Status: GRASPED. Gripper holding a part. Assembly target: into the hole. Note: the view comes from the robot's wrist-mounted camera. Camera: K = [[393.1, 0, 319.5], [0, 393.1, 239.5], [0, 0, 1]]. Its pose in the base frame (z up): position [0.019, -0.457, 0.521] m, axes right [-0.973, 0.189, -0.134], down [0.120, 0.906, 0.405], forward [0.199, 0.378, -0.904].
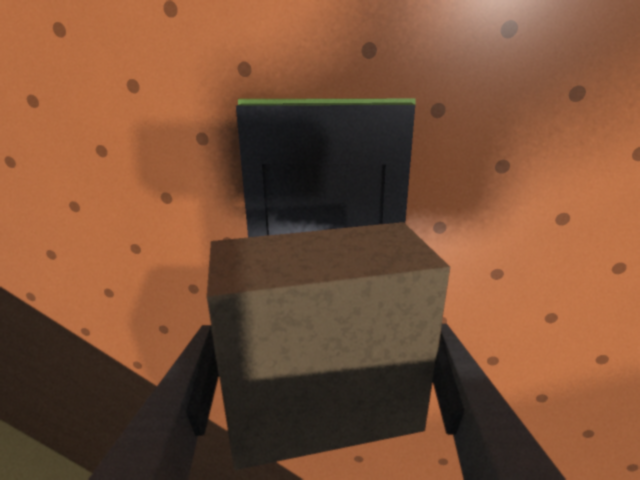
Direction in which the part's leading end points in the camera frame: [-0.21, -0.42, 0.88]
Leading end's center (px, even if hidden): (313, 310)

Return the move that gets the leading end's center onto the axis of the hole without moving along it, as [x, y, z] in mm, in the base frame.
[0.5, -0.1, 0.0]
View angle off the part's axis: 37.1 deg

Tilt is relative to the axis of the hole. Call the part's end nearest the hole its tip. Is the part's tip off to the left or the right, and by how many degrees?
The left, 15.8°

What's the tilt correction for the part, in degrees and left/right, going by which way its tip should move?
15.8° right
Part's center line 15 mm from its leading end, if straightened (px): (308, 346)

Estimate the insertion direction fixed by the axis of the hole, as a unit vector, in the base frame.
[0.07, -0.01, -1.00]
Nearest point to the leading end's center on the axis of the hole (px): (311, 310)
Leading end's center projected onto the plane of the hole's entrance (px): (324, 221)
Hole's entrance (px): (323, 222)
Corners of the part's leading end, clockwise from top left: (213, 241), (400, 223), (388, 363), (234, 388)
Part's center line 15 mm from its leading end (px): (325, 346)

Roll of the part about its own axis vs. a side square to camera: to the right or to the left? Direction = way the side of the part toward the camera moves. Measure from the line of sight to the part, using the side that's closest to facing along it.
Right
